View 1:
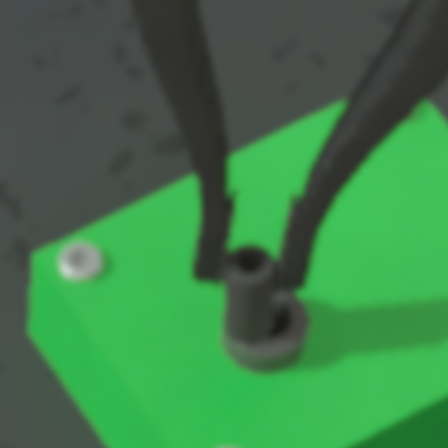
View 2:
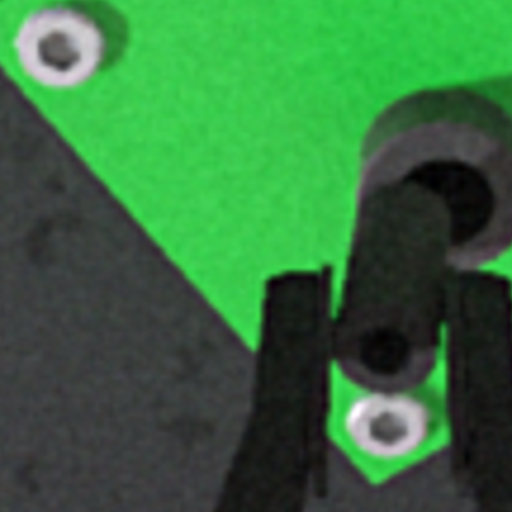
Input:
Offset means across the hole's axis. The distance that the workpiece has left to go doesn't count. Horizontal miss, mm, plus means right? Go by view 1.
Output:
-3 mm
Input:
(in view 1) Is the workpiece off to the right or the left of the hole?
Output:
It's off to the left.
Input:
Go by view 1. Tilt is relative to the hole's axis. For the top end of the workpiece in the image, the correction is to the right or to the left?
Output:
right
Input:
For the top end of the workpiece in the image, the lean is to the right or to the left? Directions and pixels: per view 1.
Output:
left
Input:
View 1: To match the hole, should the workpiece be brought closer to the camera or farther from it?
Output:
Farther
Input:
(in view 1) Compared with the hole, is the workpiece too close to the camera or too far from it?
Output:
Too close
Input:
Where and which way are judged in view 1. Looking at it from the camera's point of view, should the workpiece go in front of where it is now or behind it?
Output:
behind
